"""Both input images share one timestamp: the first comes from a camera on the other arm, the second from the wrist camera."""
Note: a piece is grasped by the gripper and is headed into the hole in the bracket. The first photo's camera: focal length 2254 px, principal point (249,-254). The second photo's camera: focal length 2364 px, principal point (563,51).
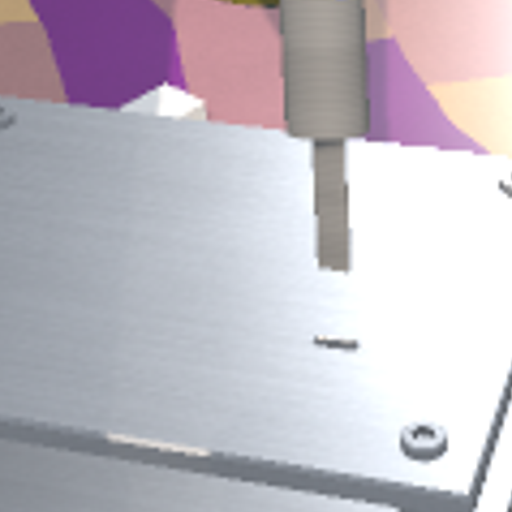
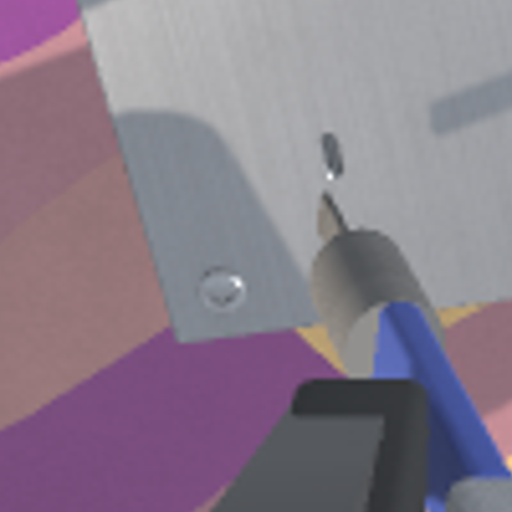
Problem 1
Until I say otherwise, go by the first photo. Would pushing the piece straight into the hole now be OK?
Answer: No. Swing the piece's tail end 19° to the near side, pivoting on its tip. Roll it 19° counterclockwise, as seen from its tail end. Then push it straight in.
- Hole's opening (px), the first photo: (336,343)
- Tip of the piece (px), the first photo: (334,269)
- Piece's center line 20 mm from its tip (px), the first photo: (324,55)
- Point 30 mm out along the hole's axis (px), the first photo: (321,66)
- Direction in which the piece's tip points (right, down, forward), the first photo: [0.05, 1.00, 0.05]
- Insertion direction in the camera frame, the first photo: [0.06, 0.92, 0.38]
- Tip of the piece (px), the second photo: (323,211)
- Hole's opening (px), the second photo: (332,156)
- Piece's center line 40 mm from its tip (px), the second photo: (443,444)
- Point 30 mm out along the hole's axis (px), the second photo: (293,368)
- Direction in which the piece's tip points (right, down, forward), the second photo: [-0.29, -0.32, 0.90]
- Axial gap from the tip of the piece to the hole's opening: 8.4 mm
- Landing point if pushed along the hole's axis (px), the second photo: (332,158)
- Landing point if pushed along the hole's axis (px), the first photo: (338,343)
